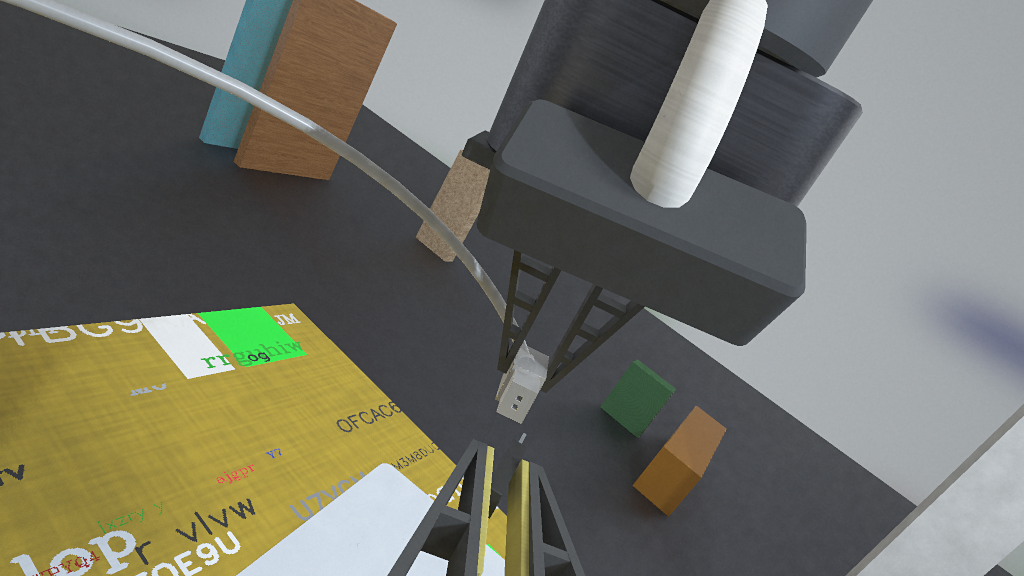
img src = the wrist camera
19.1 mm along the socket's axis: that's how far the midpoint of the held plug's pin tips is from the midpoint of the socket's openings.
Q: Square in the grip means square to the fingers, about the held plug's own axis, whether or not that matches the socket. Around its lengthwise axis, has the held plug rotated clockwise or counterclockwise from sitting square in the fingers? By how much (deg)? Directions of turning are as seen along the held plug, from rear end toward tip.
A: 0°
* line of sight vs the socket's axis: 29°
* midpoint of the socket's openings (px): (516, 402)
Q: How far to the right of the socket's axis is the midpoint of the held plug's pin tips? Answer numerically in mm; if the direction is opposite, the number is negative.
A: +4.0
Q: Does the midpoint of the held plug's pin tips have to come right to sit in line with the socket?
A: no
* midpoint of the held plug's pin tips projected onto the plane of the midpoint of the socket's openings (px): (527, 408)
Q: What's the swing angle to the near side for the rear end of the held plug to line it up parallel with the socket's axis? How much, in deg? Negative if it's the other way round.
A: -3
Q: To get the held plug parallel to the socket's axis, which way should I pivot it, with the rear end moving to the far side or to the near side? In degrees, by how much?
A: 3° to the far side
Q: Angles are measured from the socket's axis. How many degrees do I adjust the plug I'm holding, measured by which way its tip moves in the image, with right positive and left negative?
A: -9°
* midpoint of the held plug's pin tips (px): (521, 439)
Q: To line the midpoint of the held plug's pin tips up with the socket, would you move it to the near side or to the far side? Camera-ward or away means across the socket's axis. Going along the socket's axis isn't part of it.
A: near side
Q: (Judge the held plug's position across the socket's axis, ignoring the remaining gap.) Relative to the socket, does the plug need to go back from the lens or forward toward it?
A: Forward toward the lens, 1.0 mm.
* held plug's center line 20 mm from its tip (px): (503, 473)
